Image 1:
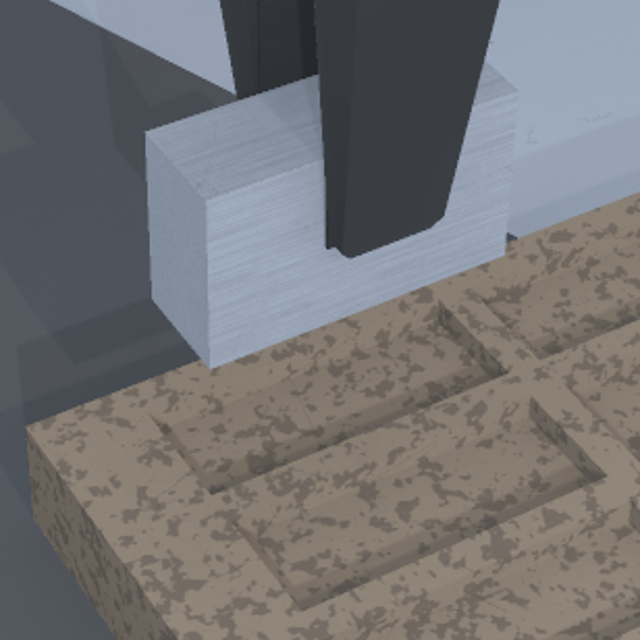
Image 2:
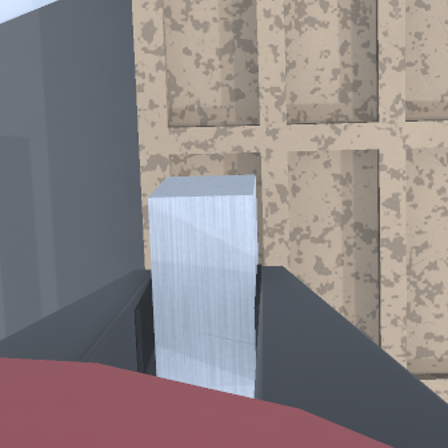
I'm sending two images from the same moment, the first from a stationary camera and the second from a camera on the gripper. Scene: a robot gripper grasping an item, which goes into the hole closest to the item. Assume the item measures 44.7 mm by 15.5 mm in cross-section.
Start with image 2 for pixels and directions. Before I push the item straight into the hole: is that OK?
Yes. It's lined up and straight, so slide it straight in.
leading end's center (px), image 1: [330, 277]
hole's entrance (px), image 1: [330, 392]
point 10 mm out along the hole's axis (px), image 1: [332, 338]
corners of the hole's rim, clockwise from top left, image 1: [147, 412], [438, 299], [509, 373], [211, 495]
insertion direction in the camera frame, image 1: [-0.03, 0.77, 0.64]
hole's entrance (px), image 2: [219, 271]
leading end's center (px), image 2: [215, 300]
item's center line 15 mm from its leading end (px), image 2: [210, 322]
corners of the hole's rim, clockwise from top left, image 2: [168, 154], [260, 152], [267, 384], [179, 386]
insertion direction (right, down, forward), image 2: [-0.01, -0.17, 0.99]
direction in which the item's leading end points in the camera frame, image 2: [-0.01, -0.17, 0.99]
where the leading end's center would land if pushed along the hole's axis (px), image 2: [221, 275]
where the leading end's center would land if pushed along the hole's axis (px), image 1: [327, 396]

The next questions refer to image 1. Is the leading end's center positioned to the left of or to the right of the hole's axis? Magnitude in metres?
0.0004 m left
